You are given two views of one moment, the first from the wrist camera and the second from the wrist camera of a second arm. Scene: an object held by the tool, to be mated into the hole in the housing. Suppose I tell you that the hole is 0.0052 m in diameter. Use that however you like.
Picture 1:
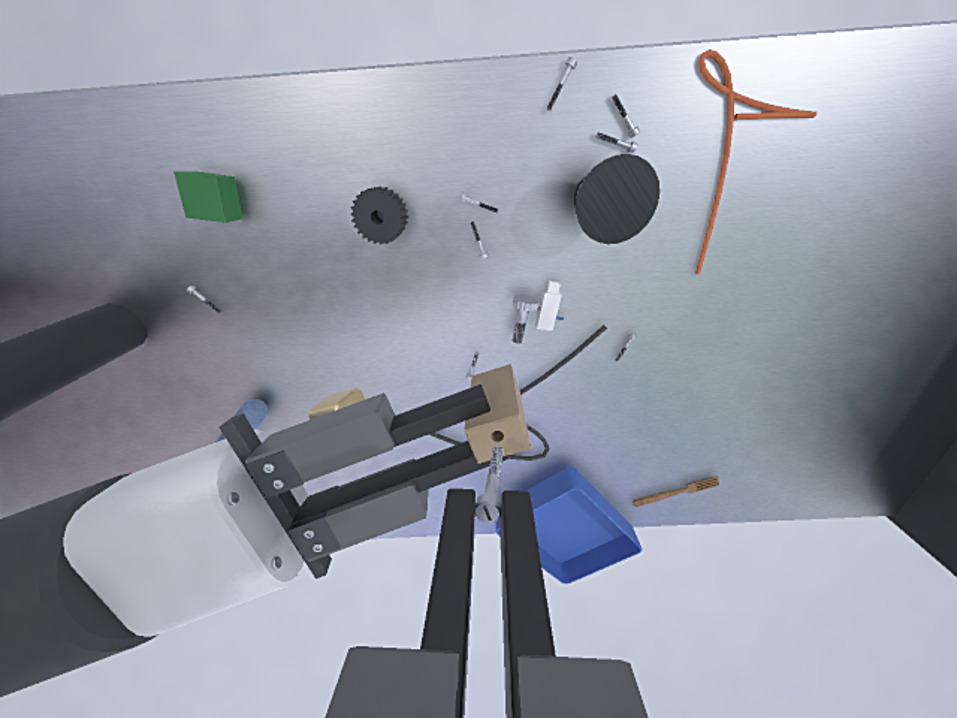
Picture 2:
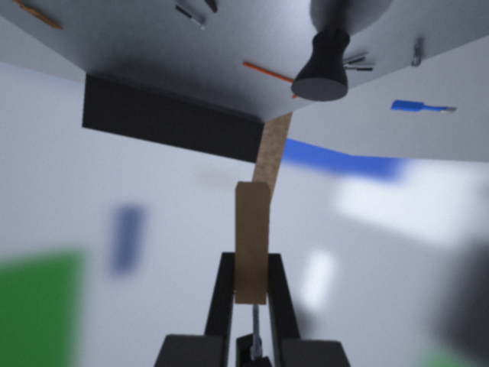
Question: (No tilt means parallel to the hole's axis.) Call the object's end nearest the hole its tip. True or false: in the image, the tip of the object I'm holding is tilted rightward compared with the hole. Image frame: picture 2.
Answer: False
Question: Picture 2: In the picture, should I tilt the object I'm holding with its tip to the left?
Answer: No
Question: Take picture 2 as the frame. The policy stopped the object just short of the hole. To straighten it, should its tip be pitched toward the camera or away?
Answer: Its tip should be pitched toward the camera.
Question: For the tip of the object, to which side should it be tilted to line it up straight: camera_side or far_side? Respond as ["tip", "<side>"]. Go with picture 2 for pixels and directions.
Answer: ["tip", "camera_side"]
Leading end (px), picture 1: [498, 450]
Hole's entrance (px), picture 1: [497, 436]
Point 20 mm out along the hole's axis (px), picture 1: [498, 466]
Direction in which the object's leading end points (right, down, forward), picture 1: [0.15, -0.31, 0.94]
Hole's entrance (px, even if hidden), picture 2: [253, 288]
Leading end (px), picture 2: [255, 306]
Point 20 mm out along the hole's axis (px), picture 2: [253, 317]
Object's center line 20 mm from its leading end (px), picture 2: [256, 337]
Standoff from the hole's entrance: 12.6 mm
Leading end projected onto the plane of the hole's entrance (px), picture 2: [256, 288]
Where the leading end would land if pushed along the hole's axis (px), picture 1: [497, 432]
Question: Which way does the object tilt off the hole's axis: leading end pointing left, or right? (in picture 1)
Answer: Right
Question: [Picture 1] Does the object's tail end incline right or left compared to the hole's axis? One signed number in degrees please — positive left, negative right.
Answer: 7
